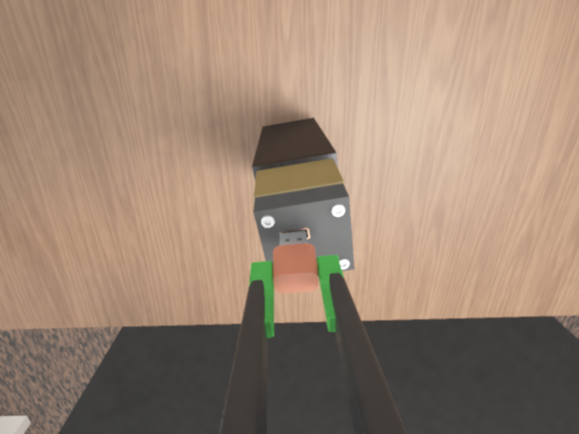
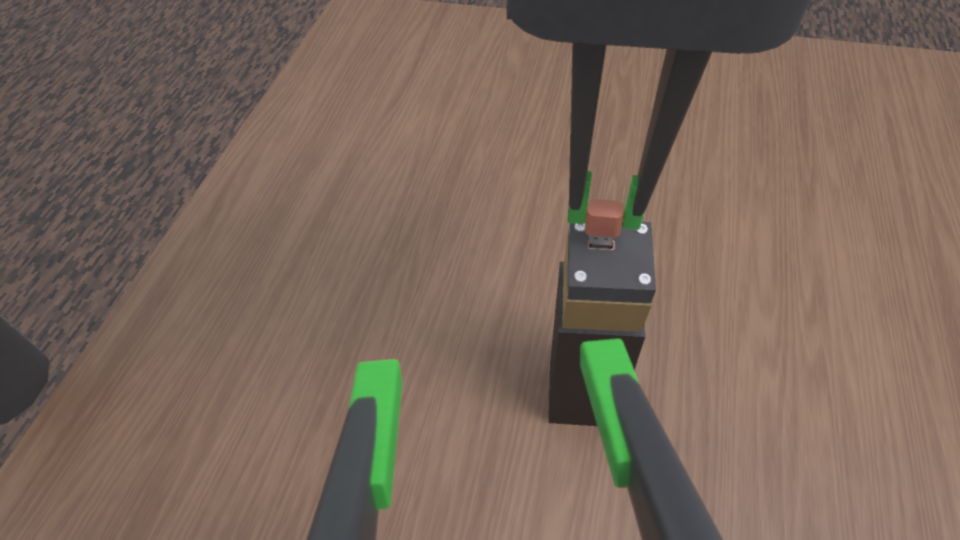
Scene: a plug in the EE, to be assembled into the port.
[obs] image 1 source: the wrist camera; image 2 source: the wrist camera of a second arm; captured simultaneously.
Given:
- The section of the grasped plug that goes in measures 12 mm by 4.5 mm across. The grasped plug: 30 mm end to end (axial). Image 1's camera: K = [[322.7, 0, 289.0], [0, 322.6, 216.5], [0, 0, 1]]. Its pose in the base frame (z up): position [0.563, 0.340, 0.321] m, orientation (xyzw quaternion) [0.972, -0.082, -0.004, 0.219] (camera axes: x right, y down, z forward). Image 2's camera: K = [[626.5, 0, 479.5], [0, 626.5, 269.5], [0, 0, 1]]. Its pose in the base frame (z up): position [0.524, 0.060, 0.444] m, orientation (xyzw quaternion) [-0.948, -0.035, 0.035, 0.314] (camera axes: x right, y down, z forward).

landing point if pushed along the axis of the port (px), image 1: (293, 233)
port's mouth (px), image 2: (601, 244)
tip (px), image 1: (293, 236)
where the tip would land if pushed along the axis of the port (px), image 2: (599, 242)
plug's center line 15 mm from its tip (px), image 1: (294, 257)
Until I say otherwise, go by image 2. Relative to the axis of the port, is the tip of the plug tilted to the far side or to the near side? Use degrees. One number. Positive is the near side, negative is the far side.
-3
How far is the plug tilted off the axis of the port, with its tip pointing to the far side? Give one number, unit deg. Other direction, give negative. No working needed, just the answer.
3
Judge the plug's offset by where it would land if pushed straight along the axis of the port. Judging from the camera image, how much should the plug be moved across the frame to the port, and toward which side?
0.8 mm toward the right
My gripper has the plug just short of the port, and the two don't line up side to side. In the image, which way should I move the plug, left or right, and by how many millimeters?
Right, 0.8 mm
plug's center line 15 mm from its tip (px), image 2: (602, 225)
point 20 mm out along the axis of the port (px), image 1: (297, 262)
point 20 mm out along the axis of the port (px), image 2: (605, 221)
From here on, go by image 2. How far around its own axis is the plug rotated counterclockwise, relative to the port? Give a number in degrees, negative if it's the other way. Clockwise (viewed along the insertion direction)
-5
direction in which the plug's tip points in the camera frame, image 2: [0.08, 0.48, 0.87]
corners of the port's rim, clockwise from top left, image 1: (280, 233), (307, 228), (308, 237), (282, 241)
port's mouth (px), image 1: (294, 235)
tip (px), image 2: (600, 240)
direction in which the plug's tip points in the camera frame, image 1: [-0.03, -0.55, 0.83]
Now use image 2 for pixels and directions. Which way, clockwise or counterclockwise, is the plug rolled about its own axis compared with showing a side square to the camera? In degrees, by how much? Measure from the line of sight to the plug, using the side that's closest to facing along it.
4° counterclockwise
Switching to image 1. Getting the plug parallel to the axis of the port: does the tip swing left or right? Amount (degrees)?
1° left
